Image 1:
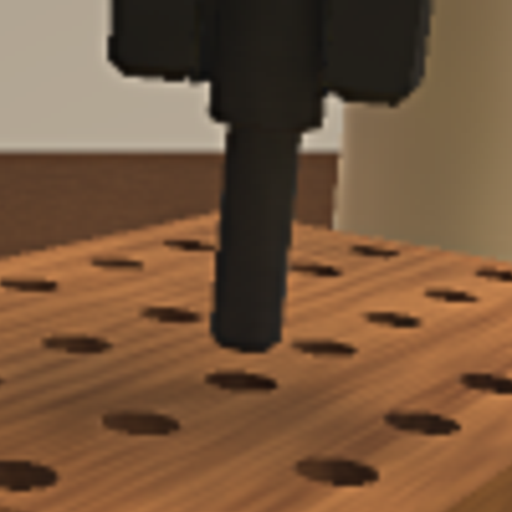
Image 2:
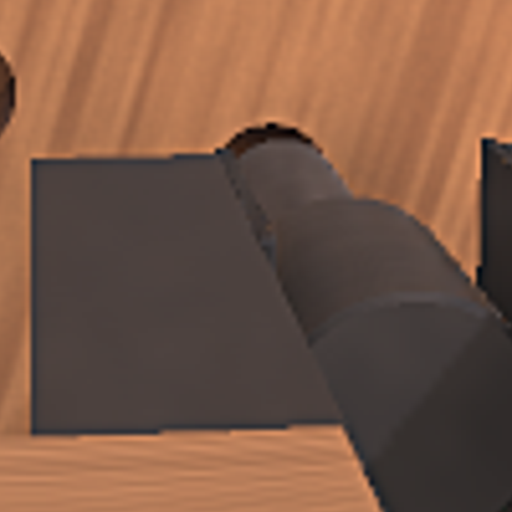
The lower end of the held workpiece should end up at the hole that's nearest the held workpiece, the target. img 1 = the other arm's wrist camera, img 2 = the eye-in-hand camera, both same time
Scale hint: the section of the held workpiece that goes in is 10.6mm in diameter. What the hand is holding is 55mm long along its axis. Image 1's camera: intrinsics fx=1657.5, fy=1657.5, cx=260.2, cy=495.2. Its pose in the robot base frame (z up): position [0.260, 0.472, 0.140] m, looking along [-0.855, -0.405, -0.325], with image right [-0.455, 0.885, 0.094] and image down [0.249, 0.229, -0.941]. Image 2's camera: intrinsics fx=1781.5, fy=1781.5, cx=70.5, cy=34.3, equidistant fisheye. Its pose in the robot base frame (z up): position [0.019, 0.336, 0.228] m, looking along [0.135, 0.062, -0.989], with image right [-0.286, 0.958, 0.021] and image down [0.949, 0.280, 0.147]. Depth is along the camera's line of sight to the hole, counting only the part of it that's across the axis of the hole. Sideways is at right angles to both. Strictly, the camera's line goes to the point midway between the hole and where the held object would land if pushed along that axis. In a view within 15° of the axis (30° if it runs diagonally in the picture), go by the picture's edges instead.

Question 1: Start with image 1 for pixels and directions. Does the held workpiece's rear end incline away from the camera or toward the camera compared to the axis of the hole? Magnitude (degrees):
toward, 0.1 degrees
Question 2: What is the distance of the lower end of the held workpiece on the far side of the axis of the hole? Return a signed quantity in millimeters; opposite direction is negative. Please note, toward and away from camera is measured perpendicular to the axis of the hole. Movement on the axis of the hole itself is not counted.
+0.2
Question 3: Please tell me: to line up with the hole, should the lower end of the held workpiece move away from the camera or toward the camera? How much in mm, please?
toward, 0.2 mm
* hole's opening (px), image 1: x=240, y=381
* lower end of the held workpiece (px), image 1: x=244, y=346
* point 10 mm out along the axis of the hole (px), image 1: x=247, y=315
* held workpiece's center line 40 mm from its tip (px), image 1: x=270, y=66
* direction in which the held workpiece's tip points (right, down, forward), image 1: [-0.09, 0.94, 0.33]
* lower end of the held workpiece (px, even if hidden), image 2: x=277, y=197
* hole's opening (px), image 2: x=269, y=185
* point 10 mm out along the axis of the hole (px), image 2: x=285, y=213
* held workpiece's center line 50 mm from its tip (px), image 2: x=391, y=401
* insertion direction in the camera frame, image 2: [-0.02, -0.15, 0.99]
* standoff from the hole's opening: 5.3 mm
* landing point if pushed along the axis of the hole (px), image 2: x=269, y=183
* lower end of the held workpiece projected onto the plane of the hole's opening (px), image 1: x=241, y=381
